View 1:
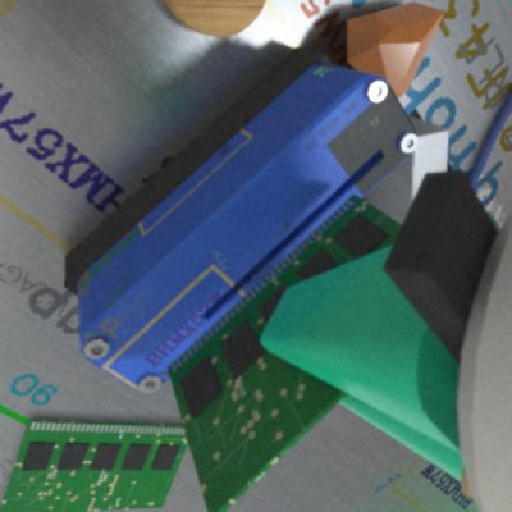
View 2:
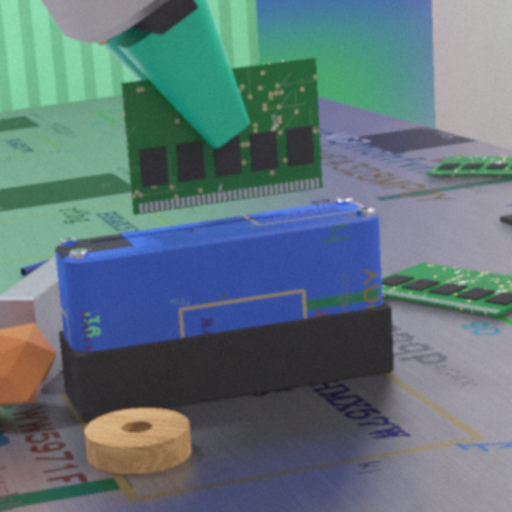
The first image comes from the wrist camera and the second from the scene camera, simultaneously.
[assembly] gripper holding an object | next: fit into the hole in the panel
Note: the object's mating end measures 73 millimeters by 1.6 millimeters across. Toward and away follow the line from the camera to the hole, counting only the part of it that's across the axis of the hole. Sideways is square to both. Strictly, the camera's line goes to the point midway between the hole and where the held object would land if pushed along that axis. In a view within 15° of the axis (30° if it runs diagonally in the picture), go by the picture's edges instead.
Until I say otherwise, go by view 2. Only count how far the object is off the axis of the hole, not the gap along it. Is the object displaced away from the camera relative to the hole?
Yes

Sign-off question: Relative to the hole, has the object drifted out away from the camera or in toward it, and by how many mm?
Out away from the camera, 3 mm

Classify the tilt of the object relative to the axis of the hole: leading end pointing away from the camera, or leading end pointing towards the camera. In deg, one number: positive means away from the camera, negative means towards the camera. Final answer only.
0

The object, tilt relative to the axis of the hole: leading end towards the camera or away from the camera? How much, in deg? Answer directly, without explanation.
0°

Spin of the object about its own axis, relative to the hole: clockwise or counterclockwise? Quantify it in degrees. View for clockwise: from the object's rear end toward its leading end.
0°

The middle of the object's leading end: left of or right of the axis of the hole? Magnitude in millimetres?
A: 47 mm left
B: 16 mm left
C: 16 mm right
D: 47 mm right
C

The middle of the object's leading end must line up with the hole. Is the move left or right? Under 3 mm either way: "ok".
left
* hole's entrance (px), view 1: [294, 235]
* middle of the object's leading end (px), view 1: [263, 280]
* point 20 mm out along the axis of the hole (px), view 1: [323, 264]
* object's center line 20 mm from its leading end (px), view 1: [290, 317]
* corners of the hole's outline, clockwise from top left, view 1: [203, 314], [378, 152], [382, 158], [209, 319]
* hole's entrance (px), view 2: [188, 228]
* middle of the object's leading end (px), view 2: [228, 201]
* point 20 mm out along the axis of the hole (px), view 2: [183, 175]
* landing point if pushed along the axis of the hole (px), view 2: [229, 222]
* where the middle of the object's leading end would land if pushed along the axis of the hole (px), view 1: [253, 267]
